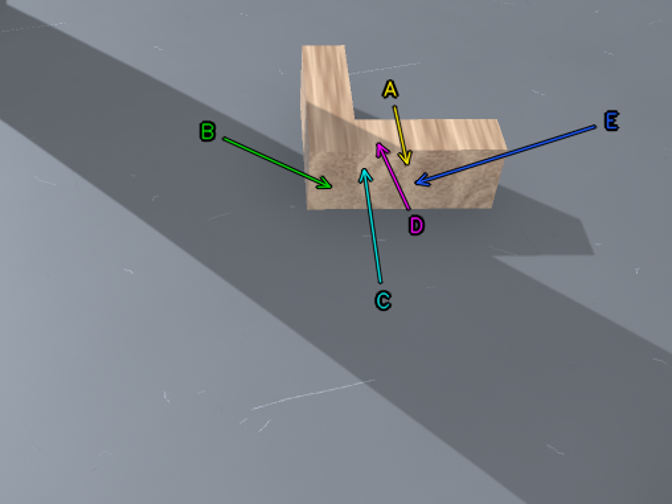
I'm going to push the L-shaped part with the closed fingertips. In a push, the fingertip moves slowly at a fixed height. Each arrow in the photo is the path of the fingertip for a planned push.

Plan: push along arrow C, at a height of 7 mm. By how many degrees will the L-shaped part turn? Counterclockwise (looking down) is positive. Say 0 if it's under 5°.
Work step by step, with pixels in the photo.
The push goes from (380, 282) to (364, 170).
In the photo, it goes mostly up.
The center of mass is at (367, 140). Projected to the push's height, it's at (365, 157).
The push's line passes through the center of mass.
Pushing up, through the center of mass, slides it with almost no turn.
Answer: 0
